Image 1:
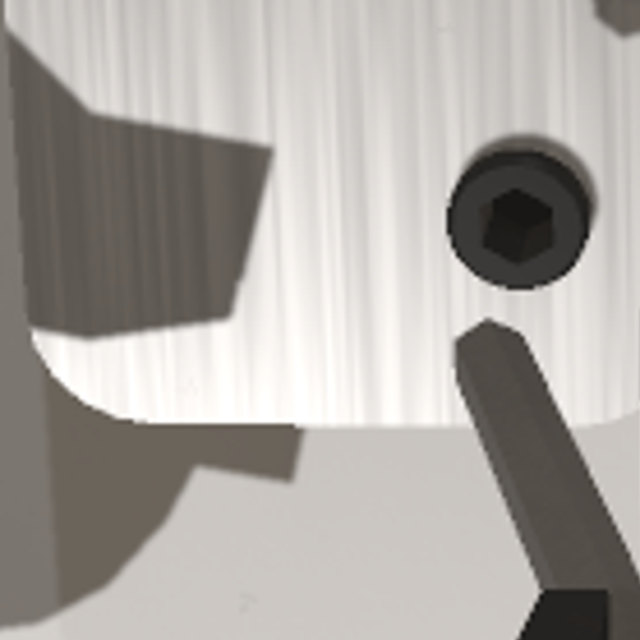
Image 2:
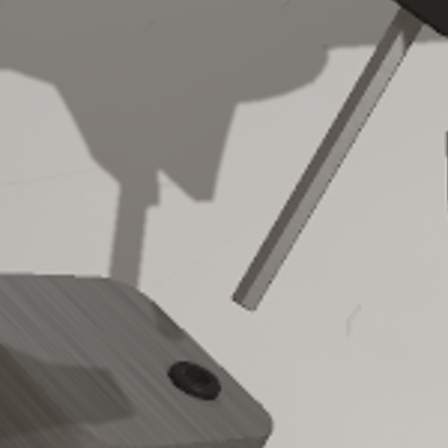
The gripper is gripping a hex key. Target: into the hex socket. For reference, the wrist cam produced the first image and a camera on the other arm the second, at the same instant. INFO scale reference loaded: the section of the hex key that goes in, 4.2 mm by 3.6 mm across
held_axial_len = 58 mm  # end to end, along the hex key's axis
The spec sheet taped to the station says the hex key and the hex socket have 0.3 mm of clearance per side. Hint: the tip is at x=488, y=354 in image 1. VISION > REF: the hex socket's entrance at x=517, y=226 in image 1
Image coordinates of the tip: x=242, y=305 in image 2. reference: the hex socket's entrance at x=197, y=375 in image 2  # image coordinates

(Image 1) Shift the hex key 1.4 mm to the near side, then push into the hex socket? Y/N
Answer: No. Tilt the hex key's rear end 12.7° left and 11.3° to the far side, pivoting on its tip. Then make that move, and guide it straight in.
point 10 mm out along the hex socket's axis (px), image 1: x=494, y=302
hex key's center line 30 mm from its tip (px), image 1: x=584, y=571
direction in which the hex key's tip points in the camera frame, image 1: [-0.24, -0.12, 0.96]
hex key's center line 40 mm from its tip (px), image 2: x=395, y=44
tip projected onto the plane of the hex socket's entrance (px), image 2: x=203, y=381
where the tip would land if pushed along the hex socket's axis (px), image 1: x=518, y=251
